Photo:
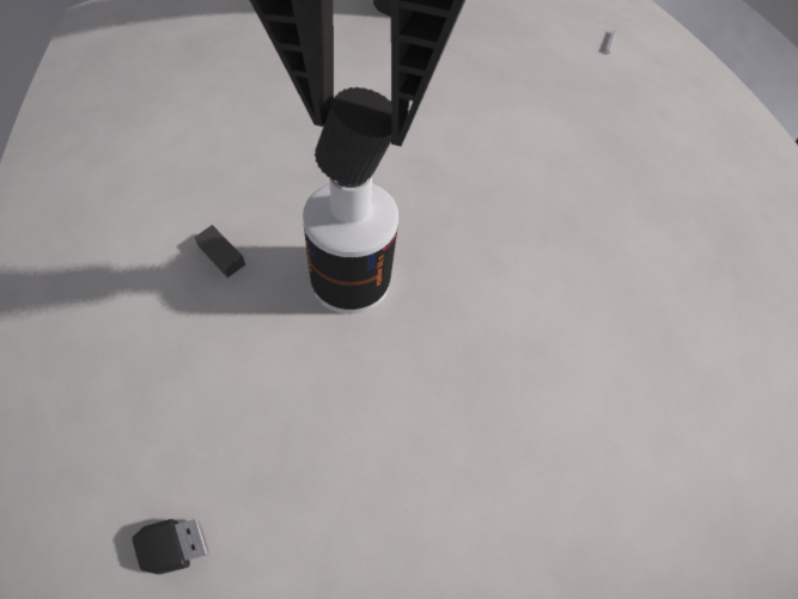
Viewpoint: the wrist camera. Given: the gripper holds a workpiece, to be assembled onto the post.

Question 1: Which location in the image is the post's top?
[350, 175]
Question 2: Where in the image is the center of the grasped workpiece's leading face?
[345, 159]
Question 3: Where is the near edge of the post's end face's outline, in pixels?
[350, 190]
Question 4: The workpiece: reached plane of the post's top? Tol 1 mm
No
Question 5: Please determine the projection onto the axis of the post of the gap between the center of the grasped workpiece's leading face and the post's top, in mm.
9
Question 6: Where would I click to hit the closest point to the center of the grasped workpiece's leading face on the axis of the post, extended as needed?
[350, 156]
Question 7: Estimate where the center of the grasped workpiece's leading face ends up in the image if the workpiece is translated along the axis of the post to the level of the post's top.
[345, 178]
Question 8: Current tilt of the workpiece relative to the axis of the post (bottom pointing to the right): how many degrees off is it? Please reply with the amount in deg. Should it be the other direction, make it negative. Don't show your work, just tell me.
-16
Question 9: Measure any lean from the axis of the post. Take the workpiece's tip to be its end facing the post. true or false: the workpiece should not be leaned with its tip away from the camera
true
